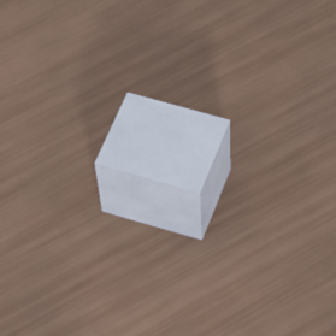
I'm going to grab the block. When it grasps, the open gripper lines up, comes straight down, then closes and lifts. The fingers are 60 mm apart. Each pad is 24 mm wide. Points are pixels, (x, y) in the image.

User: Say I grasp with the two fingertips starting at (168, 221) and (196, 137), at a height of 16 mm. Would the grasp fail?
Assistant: No
